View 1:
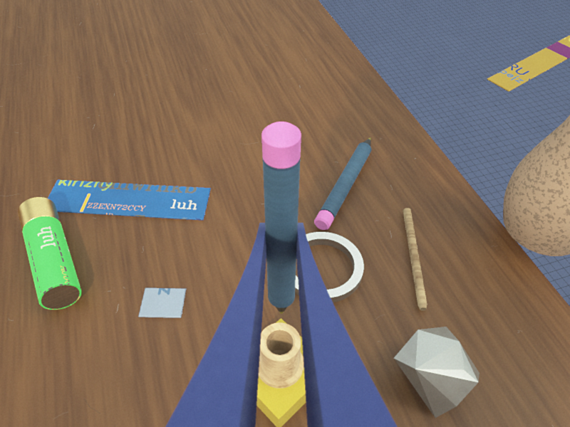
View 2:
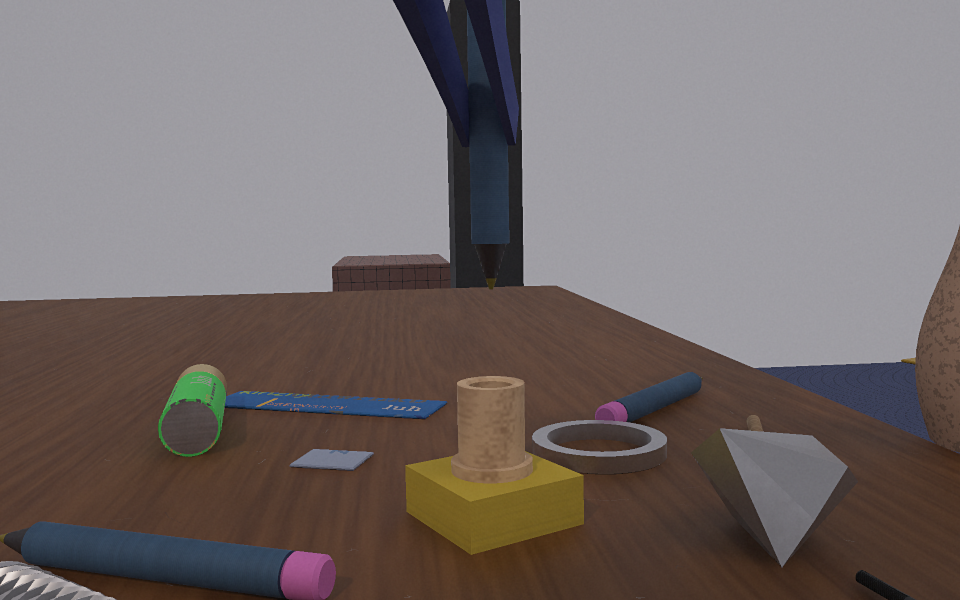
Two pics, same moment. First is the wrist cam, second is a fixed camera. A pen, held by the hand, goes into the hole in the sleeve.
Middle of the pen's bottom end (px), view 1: [281, 312]
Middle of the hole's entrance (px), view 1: [279, 341]
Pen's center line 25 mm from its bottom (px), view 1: [281, 277]
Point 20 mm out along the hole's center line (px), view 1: [279, 318]
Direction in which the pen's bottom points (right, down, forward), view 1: [0.00, 0.65, 0.76]
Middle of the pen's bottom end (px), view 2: [491, 289]
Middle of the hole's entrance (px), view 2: [490, 382]
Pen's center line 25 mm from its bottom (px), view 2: [489, 194]
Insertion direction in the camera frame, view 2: [0.02, 0.99, 0.10]
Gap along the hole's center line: 25 mm
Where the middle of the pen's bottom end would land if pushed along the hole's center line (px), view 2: [492, 383]
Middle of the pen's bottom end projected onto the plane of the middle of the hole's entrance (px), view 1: [281, 342]
